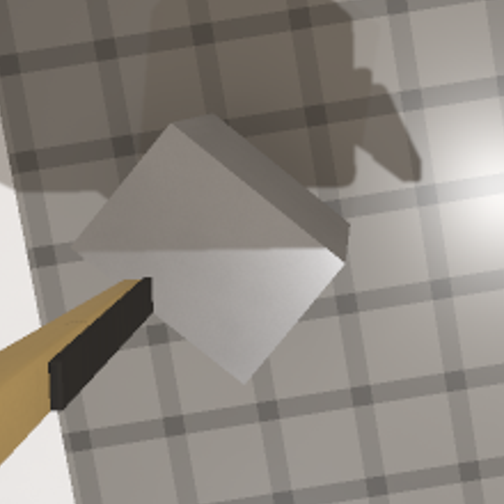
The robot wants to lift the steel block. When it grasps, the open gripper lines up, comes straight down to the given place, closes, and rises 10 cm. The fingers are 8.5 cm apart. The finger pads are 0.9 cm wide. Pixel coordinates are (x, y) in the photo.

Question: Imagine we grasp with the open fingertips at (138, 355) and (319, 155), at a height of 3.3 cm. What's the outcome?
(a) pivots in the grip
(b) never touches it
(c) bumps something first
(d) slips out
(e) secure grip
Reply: e
